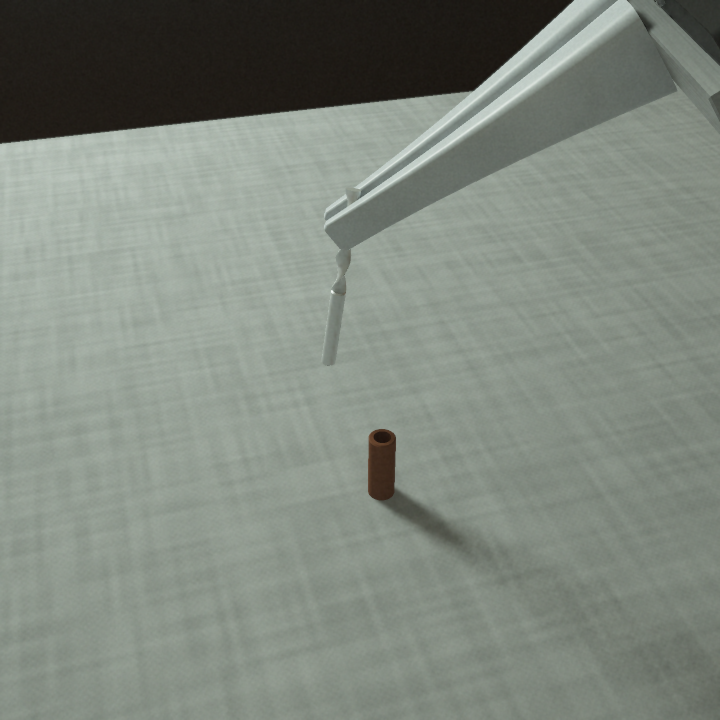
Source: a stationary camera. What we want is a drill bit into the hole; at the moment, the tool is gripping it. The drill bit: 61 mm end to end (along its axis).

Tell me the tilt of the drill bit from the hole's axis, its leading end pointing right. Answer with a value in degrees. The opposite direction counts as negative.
-8

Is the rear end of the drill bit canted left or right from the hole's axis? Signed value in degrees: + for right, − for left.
8

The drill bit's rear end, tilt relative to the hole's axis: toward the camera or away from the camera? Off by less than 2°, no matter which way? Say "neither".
neither

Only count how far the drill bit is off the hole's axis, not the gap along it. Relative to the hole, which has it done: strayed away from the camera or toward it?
away

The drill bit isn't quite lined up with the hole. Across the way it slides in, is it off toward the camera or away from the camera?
away

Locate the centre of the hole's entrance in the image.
(382, 437)

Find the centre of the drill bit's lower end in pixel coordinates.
(328, 362)

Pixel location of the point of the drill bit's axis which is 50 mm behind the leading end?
(348, 225)

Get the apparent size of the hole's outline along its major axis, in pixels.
18 px

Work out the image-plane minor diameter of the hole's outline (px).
12 px

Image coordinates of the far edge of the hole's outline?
(382, 431)

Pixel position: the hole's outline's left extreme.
(373, 437)

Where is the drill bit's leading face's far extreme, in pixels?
(328, 358)

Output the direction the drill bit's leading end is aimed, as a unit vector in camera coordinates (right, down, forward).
[-0.13, 0.78, 0.61]

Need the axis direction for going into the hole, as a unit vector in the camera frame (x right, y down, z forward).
[0.00, 0.80, 0.60]

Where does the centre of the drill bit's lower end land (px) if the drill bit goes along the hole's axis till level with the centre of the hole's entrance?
(329, 400)

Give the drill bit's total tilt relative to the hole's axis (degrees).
8°
